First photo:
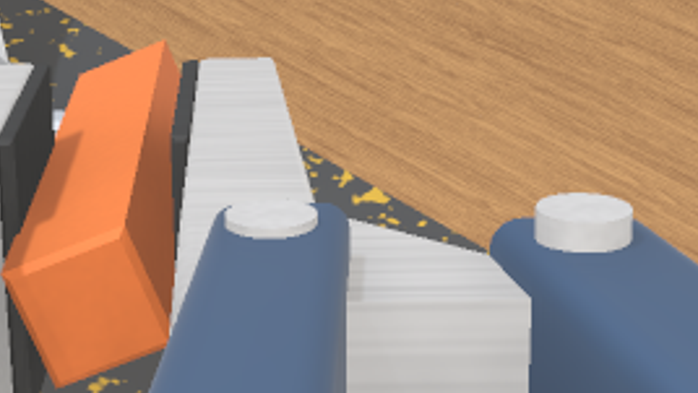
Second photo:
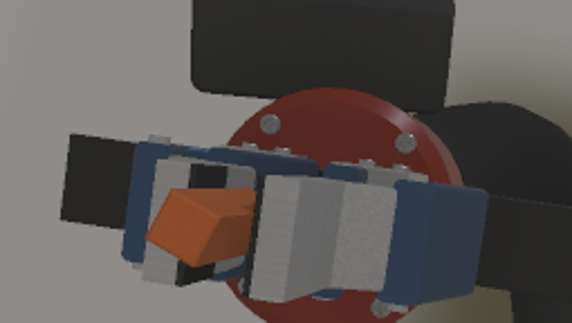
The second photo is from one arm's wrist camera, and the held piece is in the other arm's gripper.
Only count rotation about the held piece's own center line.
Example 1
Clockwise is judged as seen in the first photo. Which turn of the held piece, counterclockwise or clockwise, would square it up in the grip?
clockwise
